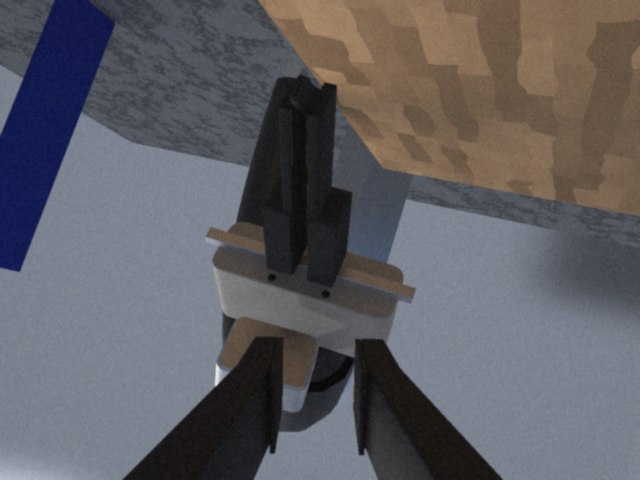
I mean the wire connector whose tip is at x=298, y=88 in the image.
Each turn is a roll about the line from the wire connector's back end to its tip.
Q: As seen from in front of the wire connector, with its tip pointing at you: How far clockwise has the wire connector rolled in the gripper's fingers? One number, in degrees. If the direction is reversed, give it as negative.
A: 8
